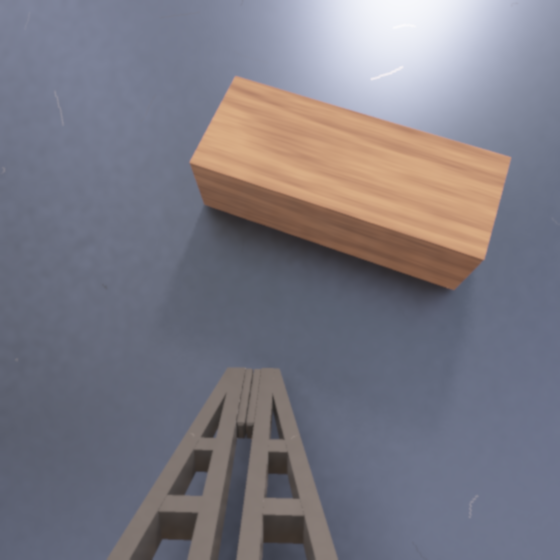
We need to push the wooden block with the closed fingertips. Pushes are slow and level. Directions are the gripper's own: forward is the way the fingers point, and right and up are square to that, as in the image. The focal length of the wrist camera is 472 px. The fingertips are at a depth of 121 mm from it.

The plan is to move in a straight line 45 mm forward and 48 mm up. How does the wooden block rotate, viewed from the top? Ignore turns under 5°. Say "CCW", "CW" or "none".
CW
